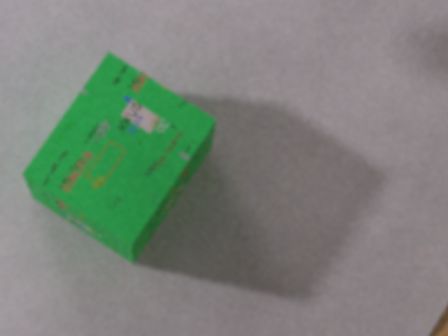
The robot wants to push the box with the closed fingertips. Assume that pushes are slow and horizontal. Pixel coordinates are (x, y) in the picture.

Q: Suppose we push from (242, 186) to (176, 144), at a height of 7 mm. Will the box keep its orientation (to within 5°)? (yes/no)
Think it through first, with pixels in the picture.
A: In the picture, it goes mostly left.
The center of mass is at (121, 160). Projected to the push's height, it's at (122, 169).
The push's line passes above the center of mass.
Pushing left, above the center of mass, turns it counterclockwise.
Answer: no
